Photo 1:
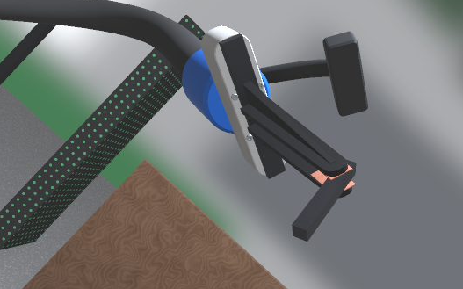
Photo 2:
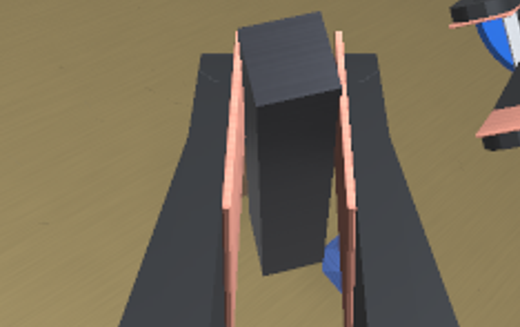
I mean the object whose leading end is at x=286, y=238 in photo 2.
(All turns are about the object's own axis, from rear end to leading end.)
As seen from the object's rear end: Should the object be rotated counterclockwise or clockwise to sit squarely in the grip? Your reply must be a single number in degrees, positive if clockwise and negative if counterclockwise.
14
